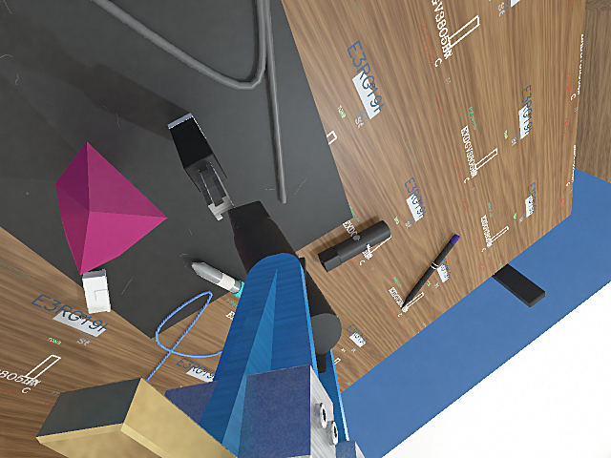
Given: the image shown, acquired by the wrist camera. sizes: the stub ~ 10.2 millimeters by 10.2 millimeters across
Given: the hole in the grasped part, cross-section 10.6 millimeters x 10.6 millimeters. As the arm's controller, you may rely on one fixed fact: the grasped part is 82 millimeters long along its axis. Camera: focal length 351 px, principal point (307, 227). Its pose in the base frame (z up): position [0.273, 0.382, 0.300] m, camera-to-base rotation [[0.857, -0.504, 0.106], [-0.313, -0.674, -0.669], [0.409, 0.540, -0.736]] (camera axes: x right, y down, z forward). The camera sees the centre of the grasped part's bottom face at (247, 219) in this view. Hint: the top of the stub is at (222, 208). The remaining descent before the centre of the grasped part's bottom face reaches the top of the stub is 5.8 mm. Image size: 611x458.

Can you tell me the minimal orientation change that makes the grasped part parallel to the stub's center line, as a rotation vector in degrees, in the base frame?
[6, 0, 0]
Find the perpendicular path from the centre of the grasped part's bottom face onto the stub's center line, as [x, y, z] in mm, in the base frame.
[-7.7, 9.0, 0.0]
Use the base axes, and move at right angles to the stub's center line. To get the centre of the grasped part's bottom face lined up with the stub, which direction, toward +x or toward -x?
-x
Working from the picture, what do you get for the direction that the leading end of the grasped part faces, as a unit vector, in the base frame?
[0.00, -0.10, -1.00]
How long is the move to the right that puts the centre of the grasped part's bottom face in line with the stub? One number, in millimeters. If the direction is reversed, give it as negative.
-8.5
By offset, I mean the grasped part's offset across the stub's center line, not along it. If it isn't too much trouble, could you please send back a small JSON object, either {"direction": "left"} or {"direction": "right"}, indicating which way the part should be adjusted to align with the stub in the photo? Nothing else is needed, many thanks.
{"direction": "left"}
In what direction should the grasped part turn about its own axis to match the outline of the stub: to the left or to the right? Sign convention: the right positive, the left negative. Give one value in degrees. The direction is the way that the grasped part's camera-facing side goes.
-15
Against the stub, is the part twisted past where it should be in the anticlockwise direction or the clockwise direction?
clockwise
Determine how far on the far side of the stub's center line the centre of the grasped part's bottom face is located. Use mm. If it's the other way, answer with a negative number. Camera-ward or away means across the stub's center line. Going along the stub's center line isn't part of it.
8.3
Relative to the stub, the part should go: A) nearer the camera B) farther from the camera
A
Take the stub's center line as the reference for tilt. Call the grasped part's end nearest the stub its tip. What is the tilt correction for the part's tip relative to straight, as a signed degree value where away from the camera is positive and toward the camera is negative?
-6°
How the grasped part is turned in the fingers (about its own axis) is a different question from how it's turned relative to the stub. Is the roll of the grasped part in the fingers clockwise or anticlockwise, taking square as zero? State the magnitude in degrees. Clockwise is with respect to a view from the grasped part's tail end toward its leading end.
12° clockwise
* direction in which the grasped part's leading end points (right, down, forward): [-0.38, -0.47, 0.80]
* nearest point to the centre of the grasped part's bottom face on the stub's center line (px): (225, 214)
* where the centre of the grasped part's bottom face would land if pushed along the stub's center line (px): (244, 213)
